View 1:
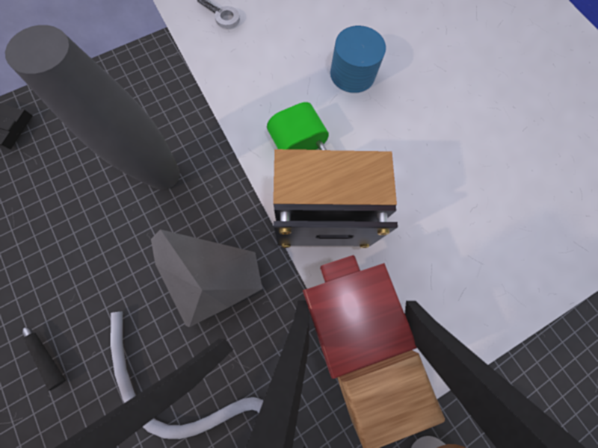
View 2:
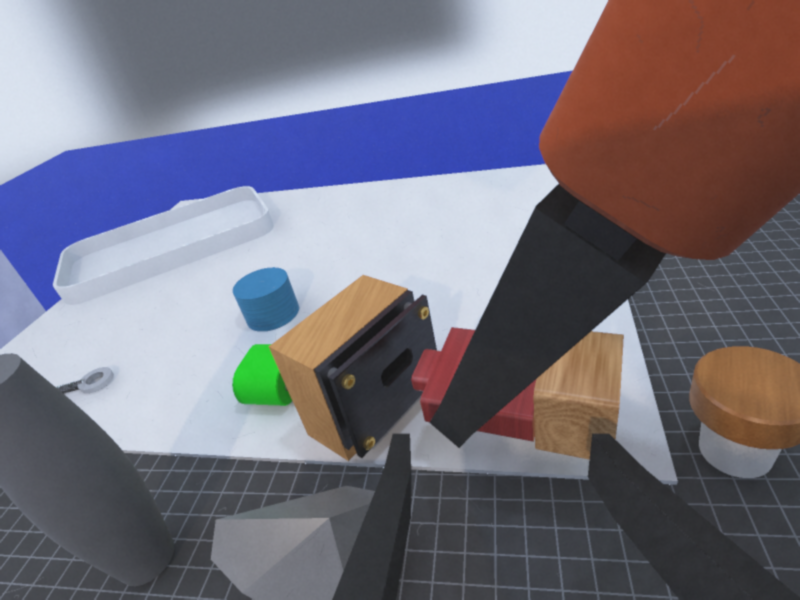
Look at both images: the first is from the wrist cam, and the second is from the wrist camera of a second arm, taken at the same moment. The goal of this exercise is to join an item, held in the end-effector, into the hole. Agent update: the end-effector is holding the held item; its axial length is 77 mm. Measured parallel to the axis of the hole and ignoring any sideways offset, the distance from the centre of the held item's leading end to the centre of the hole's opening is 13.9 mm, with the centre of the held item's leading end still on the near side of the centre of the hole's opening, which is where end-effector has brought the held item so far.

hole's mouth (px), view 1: (334, 236)
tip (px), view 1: (336, 260)
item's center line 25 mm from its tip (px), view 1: (353, 308)
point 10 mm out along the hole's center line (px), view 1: (335, 254)
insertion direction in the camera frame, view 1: [0.00, -0.97, 0.26]
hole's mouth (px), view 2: (397, 367)
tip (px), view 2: (419, 368)
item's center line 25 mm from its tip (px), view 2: (477, 377)
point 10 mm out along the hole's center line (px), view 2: (415, 375)
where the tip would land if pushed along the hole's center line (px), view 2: (394, 358)
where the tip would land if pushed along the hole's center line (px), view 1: (335, 234)
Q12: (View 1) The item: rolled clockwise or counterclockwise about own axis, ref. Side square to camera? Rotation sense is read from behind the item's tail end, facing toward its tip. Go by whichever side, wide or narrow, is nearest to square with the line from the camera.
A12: clockwise
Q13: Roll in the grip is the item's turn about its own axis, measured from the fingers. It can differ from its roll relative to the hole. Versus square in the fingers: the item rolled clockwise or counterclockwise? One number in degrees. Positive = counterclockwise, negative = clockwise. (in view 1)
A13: 0
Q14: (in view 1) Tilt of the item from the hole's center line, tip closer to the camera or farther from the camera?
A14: closer
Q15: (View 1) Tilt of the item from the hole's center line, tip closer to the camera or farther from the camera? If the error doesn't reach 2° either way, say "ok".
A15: closer
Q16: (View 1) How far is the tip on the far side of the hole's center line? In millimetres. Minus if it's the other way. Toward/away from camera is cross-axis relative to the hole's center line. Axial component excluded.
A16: -5.6
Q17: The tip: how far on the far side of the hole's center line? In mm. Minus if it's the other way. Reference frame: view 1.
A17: -5.6
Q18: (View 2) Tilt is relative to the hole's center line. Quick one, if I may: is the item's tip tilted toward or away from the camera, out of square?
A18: Toward
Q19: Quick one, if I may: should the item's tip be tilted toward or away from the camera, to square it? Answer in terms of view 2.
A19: Away
